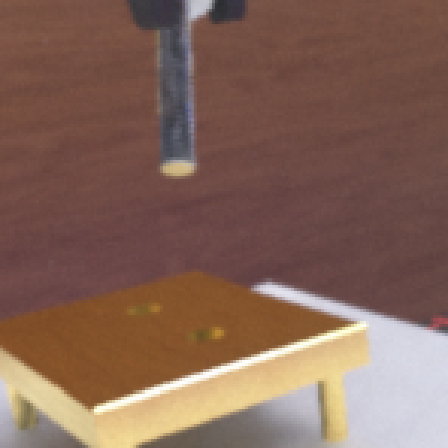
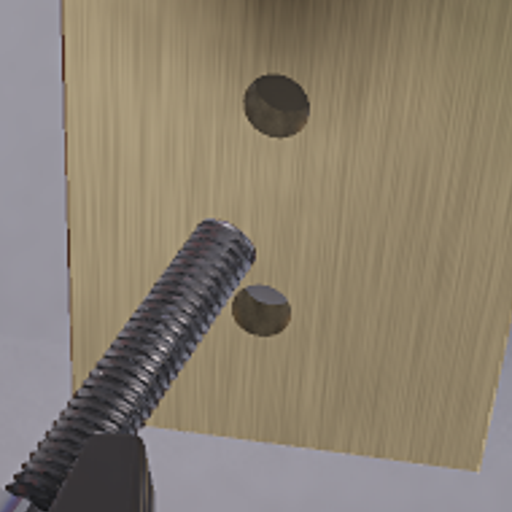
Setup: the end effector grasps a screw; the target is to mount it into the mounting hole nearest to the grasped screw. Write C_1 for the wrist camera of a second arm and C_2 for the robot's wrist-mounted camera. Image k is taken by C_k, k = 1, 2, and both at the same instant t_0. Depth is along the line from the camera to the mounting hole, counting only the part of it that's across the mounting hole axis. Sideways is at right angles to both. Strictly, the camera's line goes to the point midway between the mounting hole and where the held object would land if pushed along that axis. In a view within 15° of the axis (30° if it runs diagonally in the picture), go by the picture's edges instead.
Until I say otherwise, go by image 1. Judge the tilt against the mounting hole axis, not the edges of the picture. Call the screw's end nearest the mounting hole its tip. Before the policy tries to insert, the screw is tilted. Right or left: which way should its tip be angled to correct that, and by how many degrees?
Right, 6 degrees
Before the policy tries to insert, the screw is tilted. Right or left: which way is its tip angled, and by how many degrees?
Left, 6 degrees
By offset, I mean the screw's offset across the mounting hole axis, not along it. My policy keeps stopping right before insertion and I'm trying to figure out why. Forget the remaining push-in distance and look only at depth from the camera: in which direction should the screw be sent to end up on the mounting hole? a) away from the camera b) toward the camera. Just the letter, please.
b
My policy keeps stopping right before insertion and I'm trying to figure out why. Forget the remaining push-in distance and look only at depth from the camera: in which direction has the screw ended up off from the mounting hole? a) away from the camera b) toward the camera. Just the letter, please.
a
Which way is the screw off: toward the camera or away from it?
Away from the camera, 1 mm.
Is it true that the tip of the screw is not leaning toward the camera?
No
